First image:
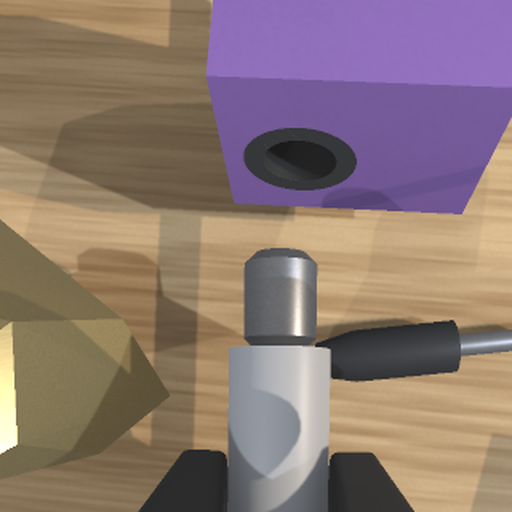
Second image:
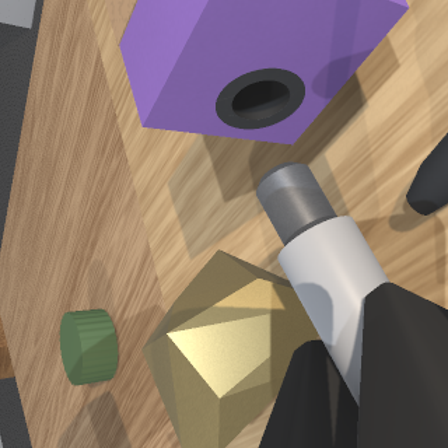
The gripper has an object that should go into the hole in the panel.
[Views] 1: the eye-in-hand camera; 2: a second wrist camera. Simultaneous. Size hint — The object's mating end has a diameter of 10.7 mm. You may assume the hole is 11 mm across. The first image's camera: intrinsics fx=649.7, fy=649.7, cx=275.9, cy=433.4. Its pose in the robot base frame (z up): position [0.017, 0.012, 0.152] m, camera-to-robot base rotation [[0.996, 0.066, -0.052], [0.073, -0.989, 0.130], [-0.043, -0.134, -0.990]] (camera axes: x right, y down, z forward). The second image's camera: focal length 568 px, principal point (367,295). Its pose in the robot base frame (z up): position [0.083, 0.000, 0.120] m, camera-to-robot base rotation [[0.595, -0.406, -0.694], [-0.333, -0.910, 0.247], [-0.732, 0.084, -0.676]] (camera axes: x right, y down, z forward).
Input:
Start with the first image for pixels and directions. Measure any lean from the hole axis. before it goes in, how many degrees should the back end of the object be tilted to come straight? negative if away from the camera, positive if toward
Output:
+10°
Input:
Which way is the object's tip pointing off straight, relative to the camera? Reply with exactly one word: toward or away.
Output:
toward
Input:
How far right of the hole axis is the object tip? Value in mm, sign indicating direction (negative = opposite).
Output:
-2
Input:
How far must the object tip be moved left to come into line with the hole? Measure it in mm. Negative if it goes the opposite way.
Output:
-2
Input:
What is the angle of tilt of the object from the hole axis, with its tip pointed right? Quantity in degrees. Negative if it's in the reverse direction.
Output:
-4
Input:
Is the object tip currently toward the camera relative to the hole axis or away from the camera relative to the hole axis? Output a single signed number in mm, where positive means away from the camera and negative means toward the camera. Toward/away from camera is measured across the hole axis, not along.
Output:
0
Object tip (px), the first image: (281,253)
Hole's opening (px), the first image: (299,161)
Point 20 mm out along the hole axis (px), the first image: (290,289)
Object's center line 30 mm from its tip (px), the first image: (278,457)
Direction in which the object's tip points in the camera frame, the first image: [0.01, -1.00, -0.05]
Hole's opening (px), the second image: (261,100)
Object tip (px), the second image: (278,174)
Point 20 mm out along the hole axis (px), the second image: (293,194)
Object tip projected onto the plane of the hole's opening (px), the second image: (255,106)
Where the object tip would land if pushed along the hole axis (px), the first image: (288,159)
